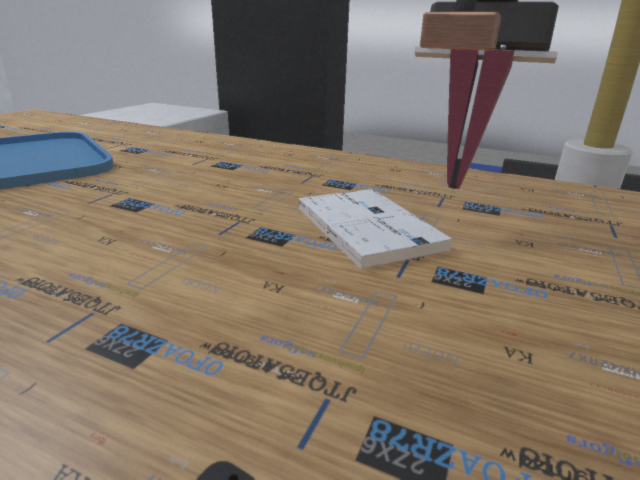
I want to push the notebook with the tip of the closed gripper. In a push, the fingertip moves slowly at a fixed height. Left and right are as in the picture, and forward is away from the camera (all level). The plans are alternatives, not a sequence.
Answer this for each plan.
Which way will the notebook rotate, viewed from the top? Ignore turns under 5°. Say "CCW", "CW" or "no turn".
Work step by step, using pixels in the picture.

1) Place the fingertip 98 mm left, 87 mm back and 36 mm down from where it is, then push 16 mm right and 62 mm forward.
Center of mass: [367, 222]
Path: [346, 268] to [361, 233]
Looking along the push, its line passes 1 mm left of the center of mass.
The fingertip meets that side 52° from head-on, so it slides along it, and the force ends up right of the center of mass.
That turns it counterclockwise.
Answer: CCW

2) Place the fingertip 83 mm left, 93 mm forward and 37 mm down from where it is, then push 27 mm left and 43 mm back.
Center of mass: [367, 222]
Path: [351, 189] to [328, 203]
Looking along the push, its line passes 56 mm right of the center of mass.
Pushing on the right turns it counterclockwise.
Answer: CCW
